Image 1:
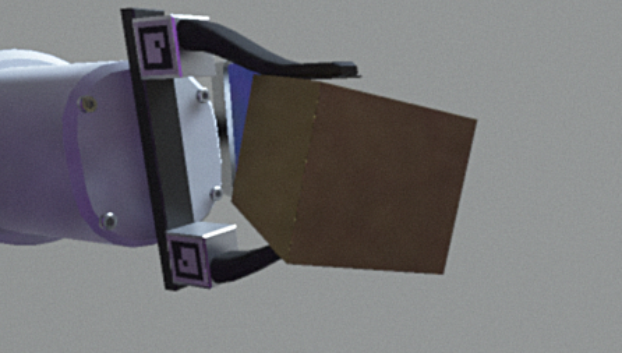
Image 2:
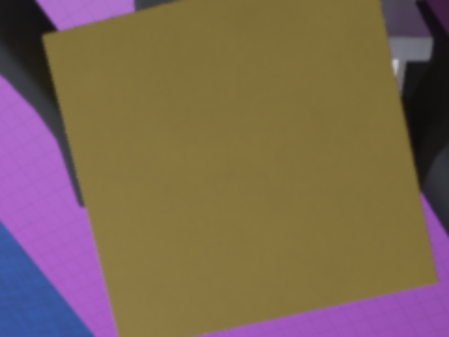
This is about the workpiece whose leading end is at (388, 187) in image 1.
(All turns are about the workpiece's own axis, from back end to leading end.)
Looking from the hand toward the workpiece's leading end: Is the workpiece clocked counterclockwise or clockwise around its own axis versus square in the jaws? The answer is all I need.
Counterclockwise
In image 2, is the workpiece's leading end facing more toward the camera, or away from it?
Away
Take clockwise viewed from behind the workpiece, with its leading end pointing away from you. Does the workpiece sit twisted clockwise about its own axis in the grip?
No
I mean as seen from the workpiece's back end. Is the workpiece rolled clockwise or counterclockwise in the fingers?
Counterclockwise
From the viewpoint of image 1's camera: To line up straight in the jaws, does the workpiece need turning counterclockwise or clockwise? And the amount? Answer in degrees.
Counterclockwise, 16°
